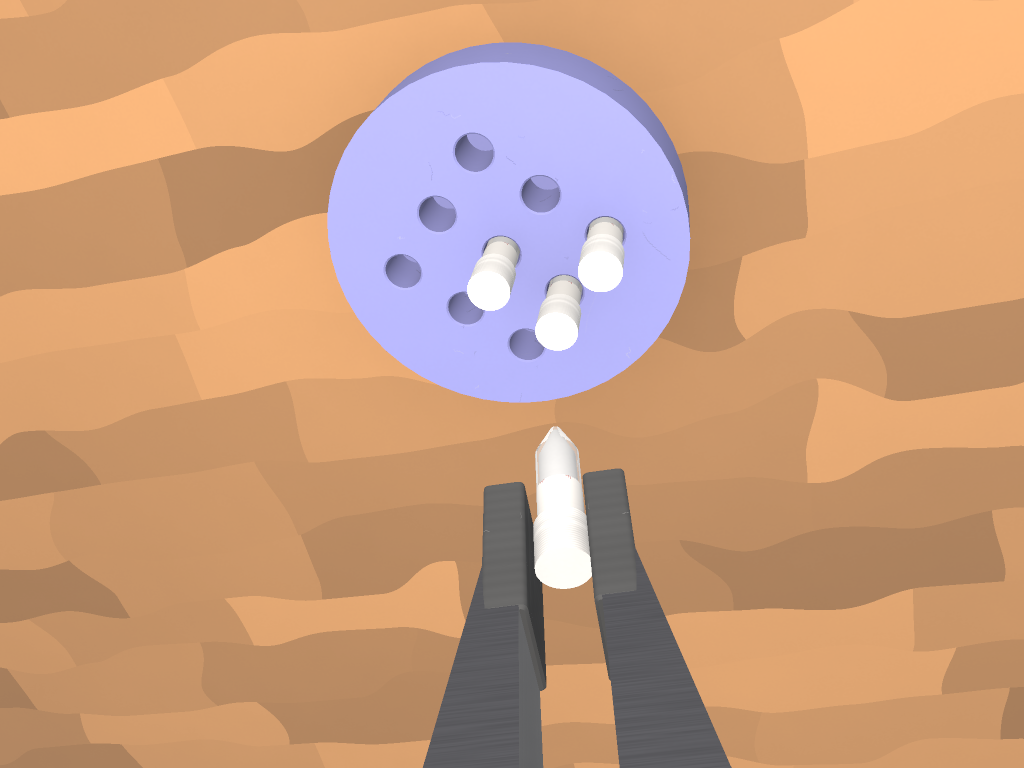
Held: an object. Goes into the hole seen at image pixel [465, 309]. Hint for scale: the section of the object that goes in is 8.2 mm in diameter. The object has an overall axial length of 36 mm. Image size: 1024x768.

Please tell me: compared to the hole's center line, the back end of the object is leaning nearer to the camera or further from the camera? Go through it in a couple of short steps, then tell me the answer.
Tip at (555, 430)
30 mm back along its center line: (562, 541)
If it were straight, that would be at (537, 529)
The difference has a component of 6.5 px further from the camera
At about 4.59 px/mm, that's 6.5 / 4.59 = 1.4 mm
Its back end leans asin(1.4 / 30) = 3° that way, so its tip points nearer to the camera
=> further

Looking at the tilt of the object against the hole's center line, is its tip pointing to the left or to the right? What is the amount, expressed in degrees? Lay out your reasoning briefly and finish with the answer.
Tip at (555, 430)
30 mm back along its center line: (562, 541)
If it were straight, that would be at (537, 529)
The difference has a component of 27.9 px to the right
At about 5.91 px/mm, that's 27.9 / 5.91 = 4.7 mm
Its back end leans asin(4.7 / 30) = 9° that way, so its tip points to the left
=> 9° left

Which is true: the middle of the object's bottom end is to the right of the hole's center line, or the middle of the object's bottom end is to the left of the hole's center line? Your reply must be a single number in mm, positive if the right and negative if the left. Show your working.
Tip at (555, 430), hole at (465, 309)
Gap along the axis ≈ 60.8 mm
Pushed straight in, it lands at (579, 292)
Its miss has a component of 105.2 px to the right
Scale that way ≈ 4.02 px/mm
Offset = 105.2 / 4.02 = 26.2 mm
=> 26.2

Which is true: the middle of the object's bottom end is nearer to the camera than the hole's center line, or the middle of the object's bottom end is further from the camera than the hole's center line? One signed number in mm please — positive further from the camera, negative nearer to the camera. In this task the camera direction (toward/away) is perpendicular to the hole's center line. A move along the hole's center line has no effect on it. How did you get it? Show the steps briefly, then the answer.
Tip at (555, 430), hole at (465, 309)
Gap along the axis ≈ 60.8 mm
Pushed straight in, it lands at (579, 292)
Its miss has a component of 47.4 px nearer to the camera
Scale that way ≈ 3.58 px/mm
Offset = 47.4 / 3.58 = 13.2 mm
=> -13.2

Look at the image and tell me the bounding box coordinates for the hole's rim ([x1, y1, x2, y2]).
[448, 293, 483, 325]

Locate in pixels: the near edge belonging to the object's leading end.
(556, 426)

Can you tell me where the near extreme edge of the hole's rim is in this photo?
(469, 293)

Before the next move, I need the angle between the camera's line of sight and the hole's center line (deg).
29

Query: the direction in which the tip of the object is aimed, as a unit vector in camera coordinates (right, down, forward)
[-0.01, -0.59, 0.81]
